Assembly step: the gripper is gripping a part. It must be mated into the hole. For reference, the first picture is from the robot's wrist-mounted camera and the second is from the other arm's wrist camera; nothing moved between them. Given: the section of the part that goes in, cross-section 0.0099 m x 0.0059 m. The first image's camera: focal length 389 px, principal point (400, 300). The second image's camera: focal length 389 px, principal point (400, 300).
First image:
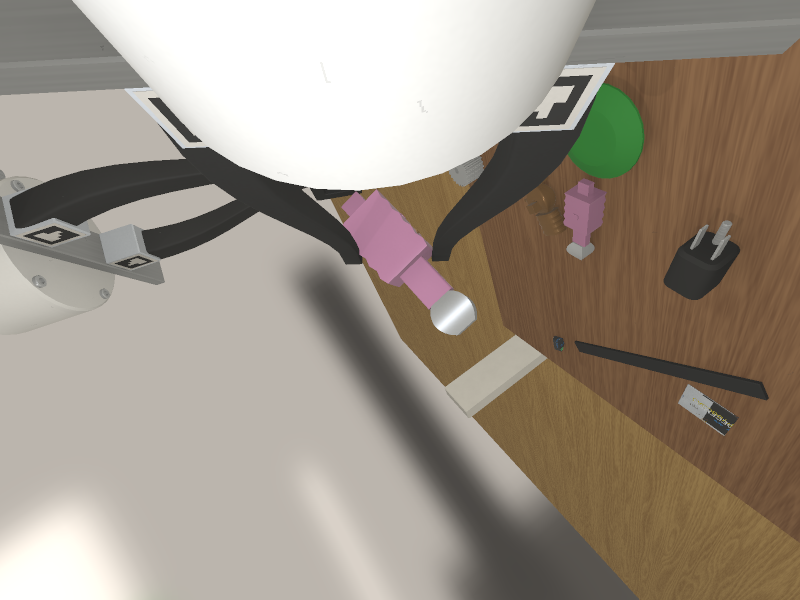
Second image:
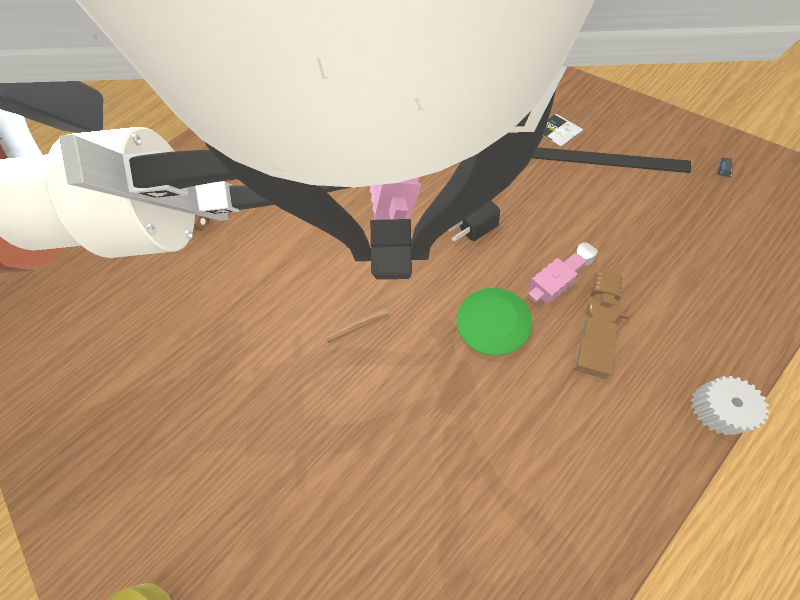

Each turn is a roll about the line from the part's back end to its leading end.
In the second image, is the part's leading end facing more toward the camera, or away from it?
toward
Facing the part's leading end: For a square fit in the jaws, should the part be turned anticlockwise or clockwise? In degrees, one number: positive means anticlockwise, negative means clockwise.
18
